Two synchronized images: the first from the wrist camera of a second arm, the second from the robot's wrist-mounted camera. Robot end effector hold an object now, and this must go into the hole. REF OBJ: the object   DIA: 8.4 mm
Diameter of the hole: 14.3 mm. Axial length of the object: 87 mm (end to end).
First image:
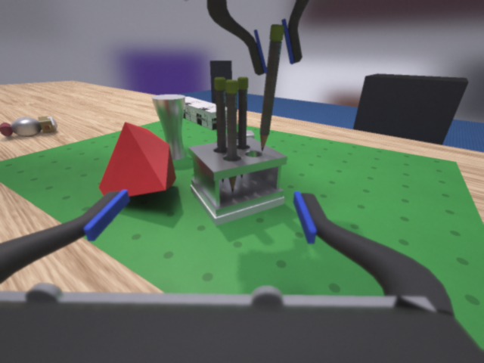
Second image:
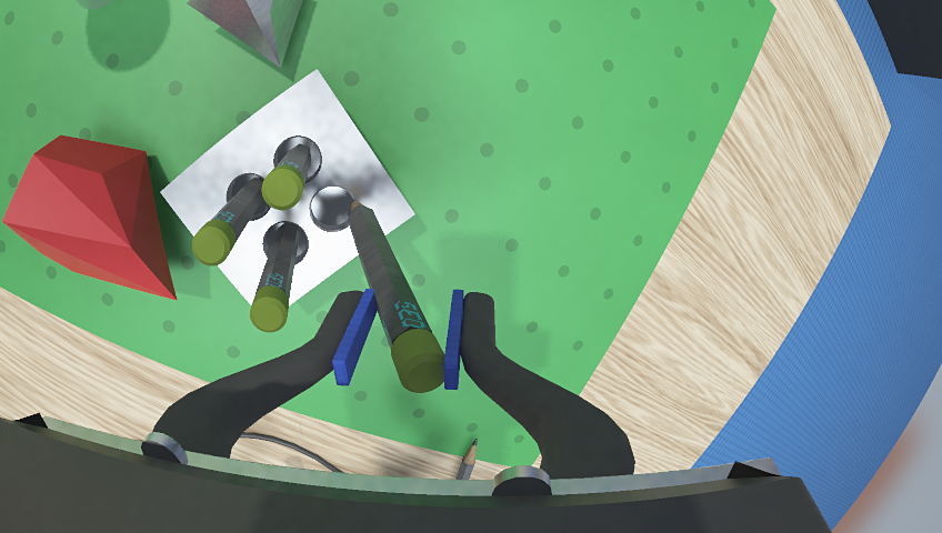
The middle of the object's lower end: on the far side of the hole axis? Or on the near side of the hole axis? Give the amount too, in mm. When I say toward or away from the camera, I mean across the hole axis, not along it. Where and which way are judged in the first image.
2.5 mm to the far side

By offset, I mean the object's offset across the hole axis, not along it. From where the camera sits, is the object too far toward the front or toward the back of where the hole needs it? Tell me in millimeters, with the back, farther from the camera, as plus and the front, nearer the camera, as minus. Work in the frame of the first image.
+2.5 mm

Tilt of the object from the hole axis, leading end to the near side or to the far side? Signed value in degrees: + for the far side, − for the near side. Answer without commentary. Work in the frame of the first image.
+7.8

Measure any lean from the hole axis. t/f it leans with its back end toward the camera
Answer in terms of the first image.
true

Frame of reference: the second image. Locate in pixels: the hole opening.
[333, 209]

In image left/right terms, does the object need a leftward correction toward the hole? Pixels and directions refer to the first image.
Yes

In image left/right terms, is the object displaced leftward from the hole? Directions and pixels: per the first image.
No

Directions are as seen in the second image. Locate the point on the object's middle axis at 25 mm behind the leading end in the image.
[365, 230]

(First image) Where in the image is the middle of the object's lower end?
[262, 151]

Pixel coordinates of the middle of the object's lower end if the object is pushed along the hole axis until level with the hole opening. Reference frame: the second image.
[354, 199]

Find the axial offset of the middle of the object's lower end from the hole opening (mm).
1.4

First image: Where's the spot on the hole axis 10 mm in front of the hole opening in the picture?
[254, 141]

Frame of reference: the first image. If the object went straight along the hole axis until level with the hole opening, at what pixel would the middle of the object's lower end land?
[262, 152]

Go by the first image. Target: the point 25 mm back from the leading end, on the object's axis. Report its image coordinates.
[265, 122]

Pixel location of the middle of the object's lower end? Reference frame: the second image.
[354, 200]

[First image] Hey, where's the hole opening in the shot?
[253, 153]

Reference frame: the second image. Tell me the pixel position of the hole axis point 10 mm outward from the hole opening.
[333, 215]

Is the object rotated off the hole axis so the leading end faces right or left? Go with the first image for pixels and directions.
Left

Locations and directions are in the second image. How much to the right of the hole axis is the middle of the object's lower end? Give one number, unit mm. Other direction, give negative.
+7.0

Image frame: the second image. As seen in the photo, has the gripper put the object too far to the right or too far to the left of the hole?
It has put it too far to the right.
